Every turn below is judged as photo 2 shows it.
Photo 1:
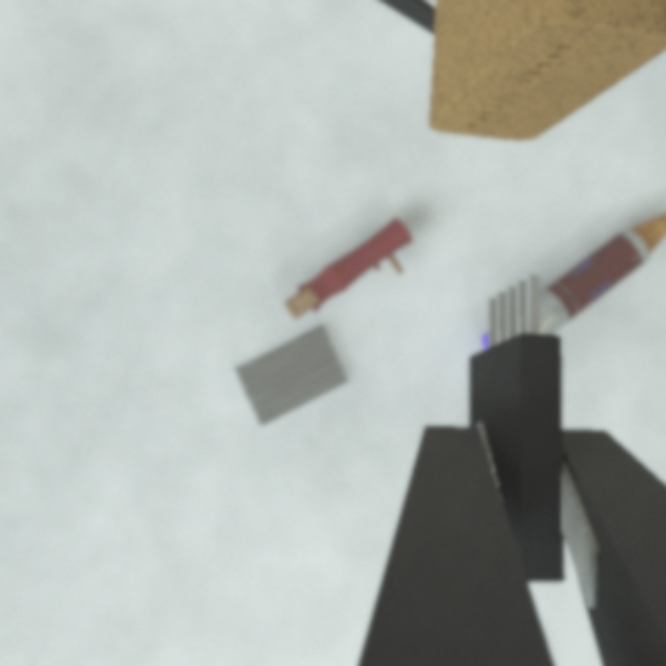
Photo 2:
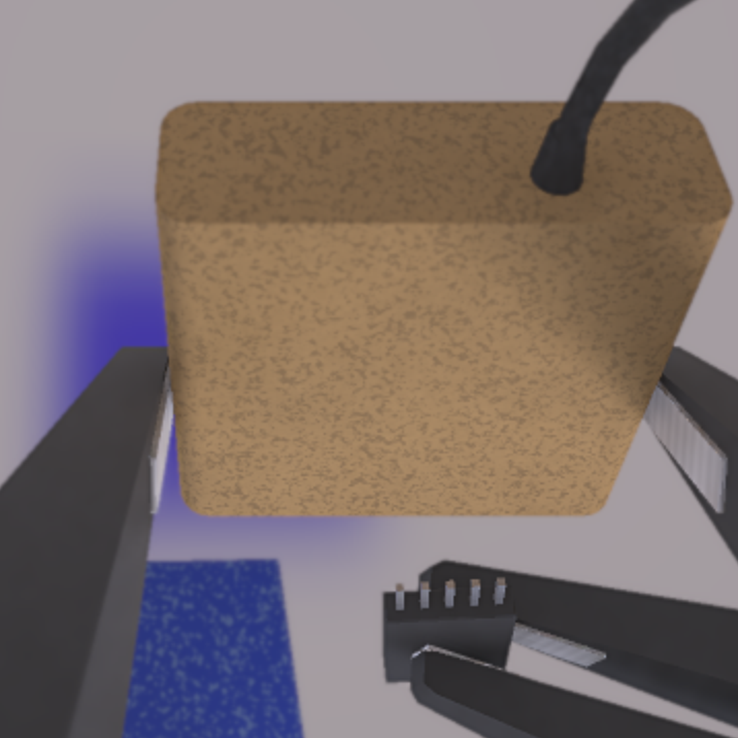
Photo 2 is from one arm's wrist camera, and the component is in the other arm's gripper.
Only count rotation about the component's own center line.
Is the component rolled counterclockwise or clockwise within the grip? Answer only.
Counterclockwise

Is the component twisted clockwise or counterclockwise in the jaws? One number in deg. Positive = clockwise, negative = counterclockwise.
-11
